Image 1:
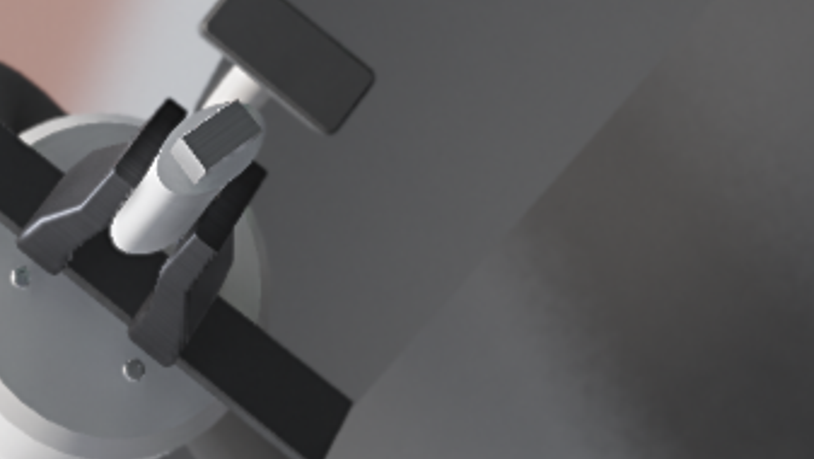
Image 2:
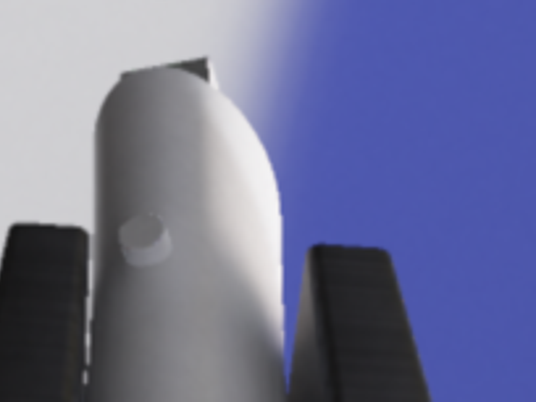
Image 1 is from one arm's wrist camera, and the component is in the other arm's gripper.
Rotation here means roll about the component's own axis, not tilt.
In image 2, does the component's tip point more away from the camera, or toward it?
Away
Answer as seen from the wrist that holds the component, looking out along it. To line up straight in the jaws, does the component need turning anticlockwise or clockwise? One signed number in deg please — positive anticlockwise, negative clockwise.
-17.4
